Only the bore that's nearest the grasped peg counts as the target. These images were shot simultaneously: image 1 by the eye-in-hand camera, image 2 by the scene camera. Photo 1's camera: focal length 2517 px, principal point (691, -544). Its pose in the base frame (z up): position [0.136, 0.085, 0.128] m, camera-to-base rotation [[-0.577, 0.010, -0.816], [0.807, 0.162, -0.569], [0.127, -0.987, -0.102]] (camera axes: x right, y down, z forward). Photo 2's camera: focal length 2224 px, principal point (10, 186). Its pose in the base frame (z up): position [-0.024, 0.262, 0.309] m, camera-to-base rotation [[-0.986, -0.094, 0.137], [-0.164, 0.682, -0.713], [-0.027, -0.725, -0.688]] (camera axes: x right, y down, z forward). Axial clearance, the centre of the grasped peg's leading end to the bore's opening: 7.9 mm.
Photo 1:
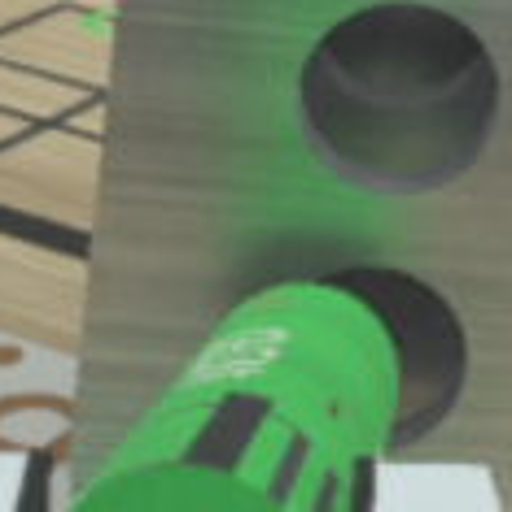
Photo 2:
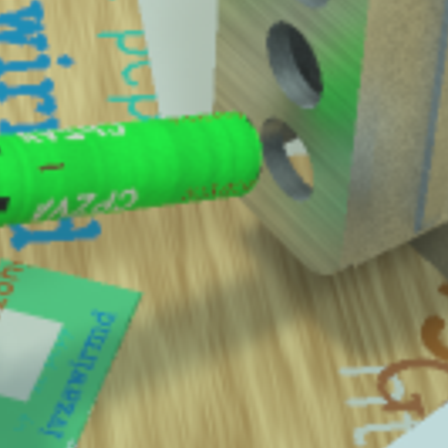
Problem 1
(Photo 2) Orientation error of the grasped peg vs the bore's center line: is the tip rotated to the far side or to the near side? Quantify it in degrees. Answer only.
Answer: 12 deg to the far side
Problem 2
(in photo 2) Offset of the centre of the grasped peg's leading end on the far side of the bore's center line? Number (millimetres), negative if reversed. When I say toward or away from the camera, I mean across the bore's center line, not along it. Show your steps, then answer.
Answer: Photo 2: tip at (235, 153), bore at (286, 159)
Photo 1: tip at (299, 386), bore at (366, 361)
Let g be the gap along the axis, d the offset away from photo 2's camera, and s the offset downward in photo 2
s ≈ -4.9 mm
In photo 2 it looks 8.1 mm out along the axis: 0.88 g + 0.47 d = 8.1
In photo 1 it looks -5.1 mm across the axis (right is positive): -0.67 d + 0.74 s = -5.1
Solving: g = 8.0 mm, d = 2.2 mm
Answer: 2.2
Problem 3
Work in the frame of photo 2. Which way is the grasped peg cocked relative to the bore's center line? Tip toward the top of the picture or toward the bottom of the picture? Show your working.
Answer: Tip at (235, 153)
30 mm back along its center line: (100, 169)
If it were straight, that would be at (98, 215)
The difference has a component of 41.1 px toward the top of the picture
At about 5.65 px/mm, that's 41.1 / 5.65 = 7.3 mm
Its back end leans asin(7.3 / 30) = 14° that way, so its tip points toward the bottom of the picture
Answer: down
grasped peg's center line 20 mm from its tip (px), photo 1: (276, 430)
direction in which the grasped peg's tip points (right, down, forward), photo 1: [-0.07, 0.20, 0.98]
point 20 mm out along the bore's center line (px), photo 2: (197, 200)
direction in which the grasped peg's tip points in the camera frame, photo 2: [0.85, -0.10, 0.52]
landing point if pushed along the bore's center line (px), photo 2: (270, 137)
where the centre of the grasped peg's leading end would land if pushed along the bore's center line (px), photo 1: (305, 340)
